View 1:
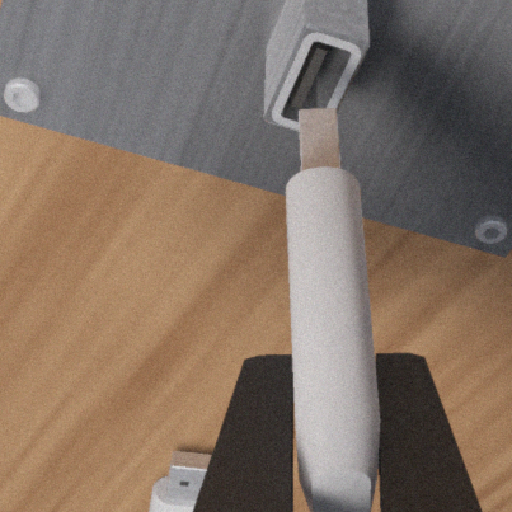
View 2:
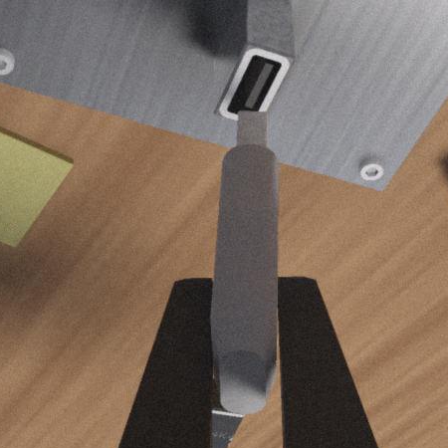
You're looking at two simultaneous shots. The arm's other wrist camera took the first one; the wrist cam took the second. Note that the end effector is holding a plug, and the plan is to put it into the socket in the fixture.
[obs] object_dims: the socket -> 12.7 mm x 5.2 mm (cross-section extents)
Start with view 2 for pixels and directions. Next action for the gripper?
Swing the plug's back end 2° to the right and 5° further from the camera, pivoting on its tip. Turn it 22° clockwise, as seen from its back end. Shift the plug 0.8 mm nearer to the camera. Then push it straight in.
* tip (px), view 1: [318, 144]
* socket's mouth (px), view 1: [315, 85]
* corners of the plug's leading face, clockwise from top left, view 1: [298, 107], [336, 106], [337, 178], [301, 179]
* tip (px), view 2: [252, 141]
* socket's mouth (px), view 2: [253, 87]
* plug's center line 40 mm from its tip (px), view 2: [245, 327]
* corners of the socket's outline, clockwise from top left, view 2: [253, 53], [283, 62], [254, 119], [225, 111]
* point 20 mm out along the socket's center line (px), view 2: [255, 170]
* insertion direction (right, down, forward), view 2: [-0.01, -0.77, 0.64]
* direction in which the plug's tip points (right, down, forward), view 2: [0.03, -0.72, 0.70]
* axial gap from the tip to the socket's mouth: 12.5 mm
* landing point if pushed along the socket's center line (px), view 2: [251, 91]
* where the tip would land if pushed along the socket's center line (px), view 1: [317, 79]
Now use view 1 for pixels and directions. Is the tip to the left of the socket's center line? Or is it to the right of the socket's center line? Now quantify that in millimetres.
right, 0.3 mm
